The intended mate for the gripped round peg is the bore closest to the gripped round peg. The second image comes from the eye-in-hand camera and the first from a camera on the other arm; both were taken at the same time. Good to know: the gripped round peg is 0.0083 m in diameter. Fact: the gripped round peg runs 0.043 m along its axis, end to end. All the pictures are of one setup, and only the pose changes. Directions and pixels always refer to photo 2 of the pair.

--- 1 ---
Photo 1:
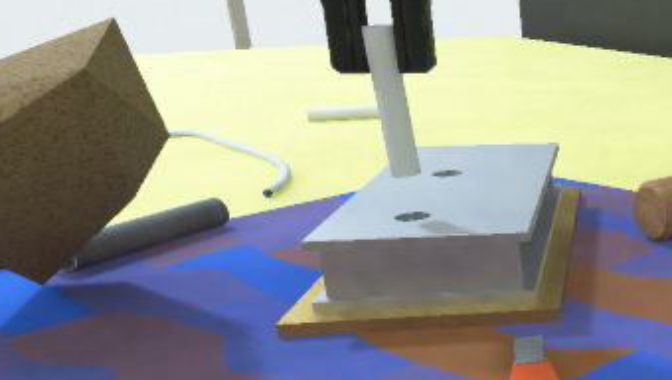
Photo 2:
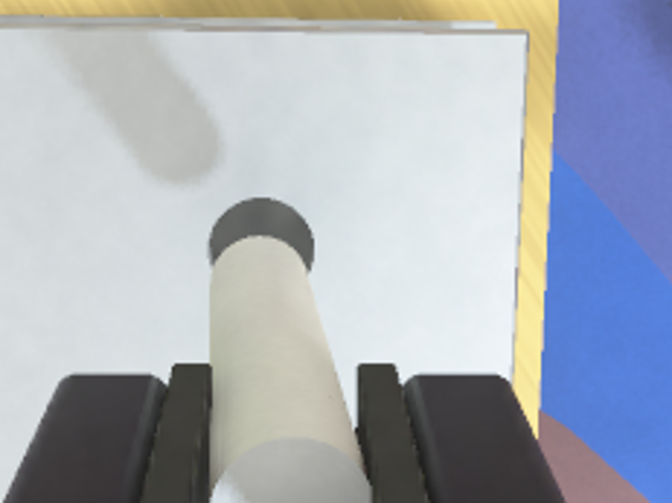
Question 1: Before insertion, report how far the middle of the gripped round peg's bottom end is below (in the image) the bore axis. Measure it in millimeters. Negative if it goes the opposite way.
0
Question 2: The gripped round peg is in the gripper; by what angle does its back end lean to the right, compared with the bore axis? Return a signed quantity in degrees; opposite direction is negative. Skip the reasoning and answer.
3
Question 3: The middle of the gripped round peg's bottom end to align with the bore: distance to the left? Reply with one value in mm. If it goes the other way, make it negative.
0
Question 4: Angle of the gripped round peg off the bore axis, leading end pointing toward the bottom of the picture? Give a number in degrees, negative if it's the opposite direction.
0
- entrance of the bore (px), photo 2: (261, 250)
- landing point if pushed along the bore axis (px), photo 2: (262, 248)

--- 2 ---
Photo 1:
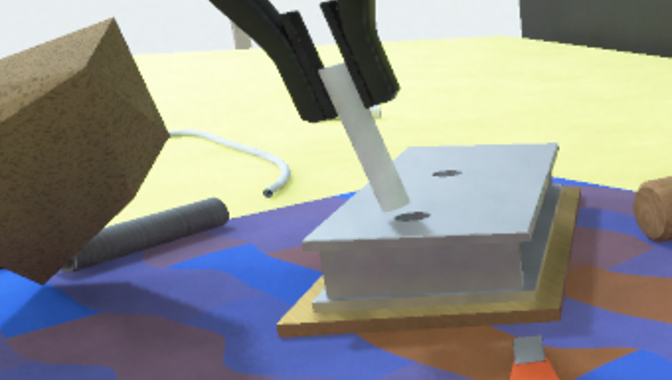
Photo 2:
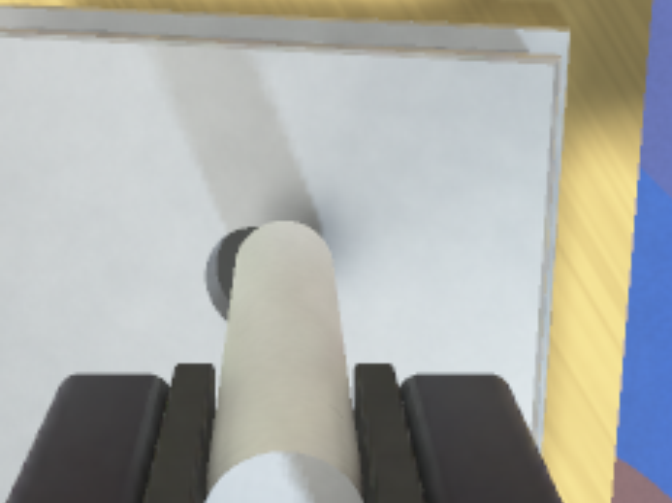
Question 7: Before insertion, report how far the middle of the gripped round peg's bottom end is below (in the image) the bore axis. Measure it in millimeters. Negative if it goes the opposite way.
-3
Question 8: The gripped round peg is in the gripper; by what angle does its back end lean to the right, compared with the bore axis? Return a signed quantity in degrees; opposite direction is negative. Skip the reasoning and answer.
15
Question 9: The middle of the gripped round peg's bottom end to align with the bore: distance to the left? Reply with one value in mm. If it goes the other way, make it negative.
3
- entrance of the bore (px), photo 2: (259, 281)
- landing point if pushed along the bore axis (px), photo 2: (296, 254)

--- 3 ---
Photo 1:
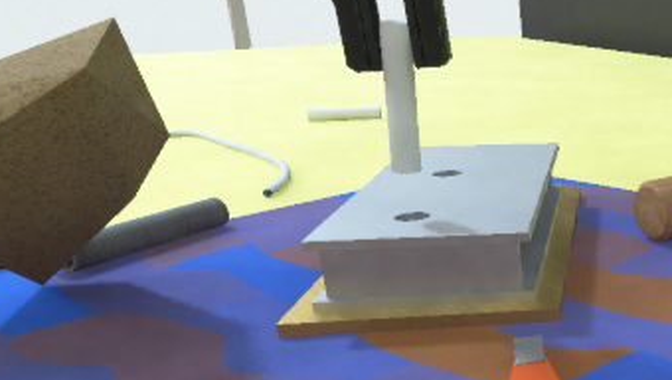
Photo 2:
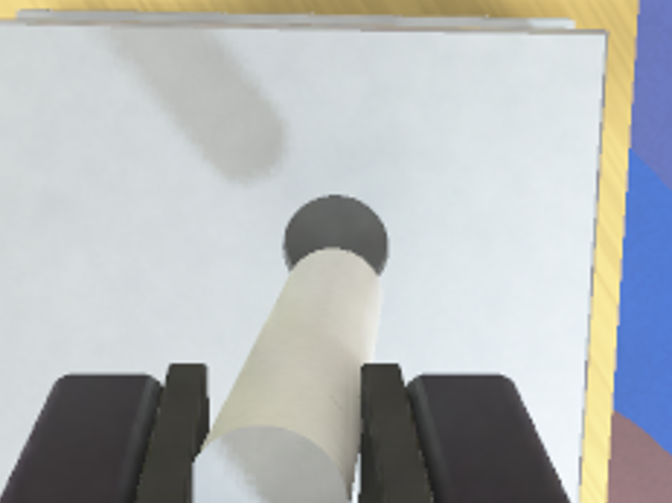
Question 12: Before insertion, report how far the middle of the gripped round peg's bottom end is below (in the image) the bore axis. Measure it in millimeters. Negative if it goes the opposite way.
1
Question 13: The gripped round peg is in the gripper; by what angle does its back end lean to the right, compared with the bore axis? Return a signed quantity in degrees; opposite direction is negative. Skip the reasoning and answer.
-3
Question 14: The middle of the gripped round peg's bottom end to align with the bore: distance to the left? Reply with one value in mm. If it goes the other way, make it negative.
0
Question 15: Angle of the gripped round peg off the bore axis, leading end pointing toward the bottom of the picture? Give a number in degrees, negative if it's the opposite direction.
2
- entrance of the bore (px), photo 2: (335, 247)
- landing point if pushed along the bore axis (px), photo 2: (336, 254)
